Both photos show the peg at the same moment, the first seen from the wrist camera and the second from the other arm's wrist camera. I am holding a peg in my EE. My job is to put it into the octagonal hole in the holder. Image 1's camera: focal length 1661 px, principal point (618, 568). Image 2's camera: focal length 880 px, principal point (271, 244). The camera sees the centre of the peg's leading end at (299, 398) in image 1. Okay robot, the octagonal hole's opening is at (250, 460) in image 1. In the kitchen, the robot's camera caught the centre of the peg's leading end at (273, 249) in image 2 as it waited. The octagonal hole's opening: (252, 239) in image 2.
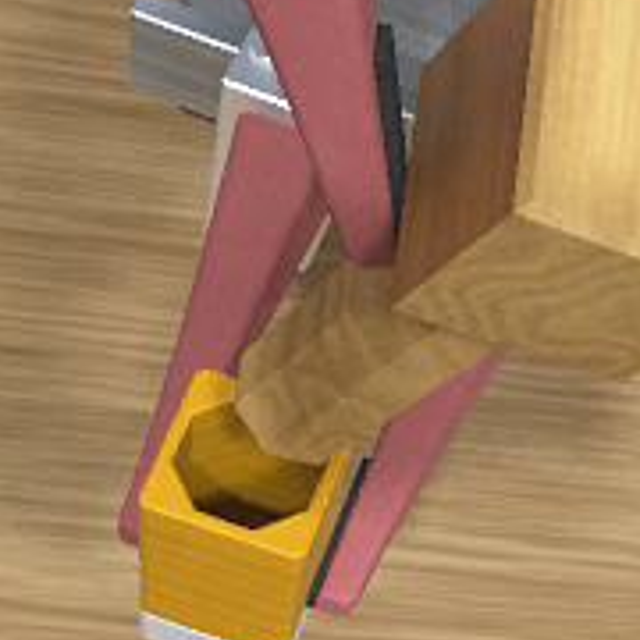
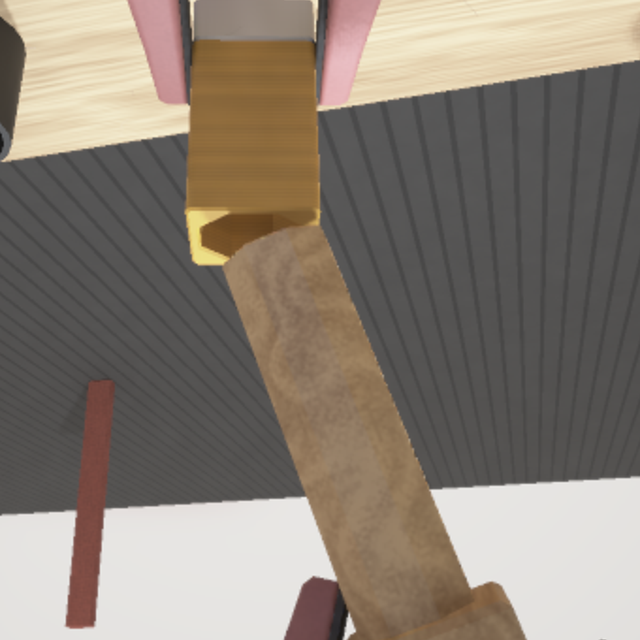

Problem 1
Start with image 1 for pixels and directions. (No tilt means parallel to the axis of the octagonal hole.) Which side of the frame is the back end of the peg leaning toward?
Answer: Right
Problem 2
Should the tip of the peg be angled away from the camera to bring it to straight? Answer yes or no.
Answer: no
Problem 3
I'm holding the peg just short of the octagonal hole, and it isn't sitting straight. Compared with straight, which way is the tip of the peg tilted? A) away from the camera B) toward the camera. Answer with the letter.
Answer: A
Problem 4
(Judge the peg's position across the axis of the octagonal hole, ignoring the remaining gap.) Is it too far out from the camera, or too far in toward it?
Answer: Too far out from the camera, 6.2 mm.
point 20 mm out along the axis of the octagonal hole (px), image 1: (260, 369)
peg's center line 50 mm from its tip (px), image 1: (504, 242)
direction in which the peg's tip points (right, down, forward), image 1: [-0.53, 0.19, 0.83]
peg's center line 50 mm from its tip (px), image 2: (410, 598)
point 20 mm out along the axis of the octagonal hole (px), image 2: (252, 364)
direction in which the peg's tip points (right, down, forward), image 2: [-0.35, -0.89, 0.31]
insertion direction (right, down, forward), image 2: [-0.01, -0.90, 0.43]
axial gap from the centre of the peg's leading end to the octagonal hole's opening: 5.0 mm
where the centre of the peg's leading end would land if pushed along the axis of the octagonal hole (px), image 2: (273, 218)
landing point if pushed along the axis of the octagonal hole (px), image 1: (296, 419)
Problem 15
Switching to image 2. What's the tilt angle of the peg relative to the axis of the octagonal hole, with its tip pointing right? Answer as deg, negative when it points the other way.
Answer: -20
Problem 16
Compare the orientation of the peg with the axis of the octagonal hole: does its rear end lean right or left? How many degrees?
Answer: right, 20°
